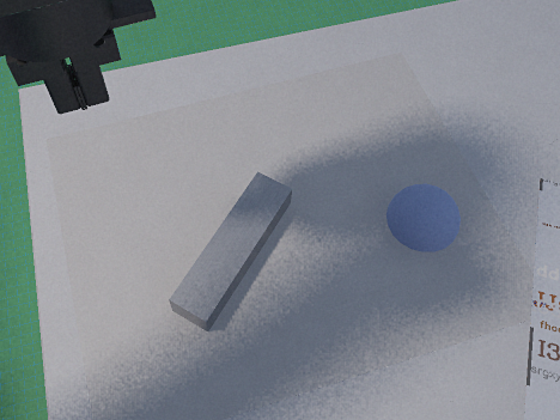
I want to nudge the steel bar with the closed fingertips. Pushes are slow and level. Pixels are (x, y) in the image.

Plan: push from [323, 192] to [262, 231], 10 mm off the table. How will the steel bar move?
It slides, and turns counterclockwise by about 15° (seen from above).
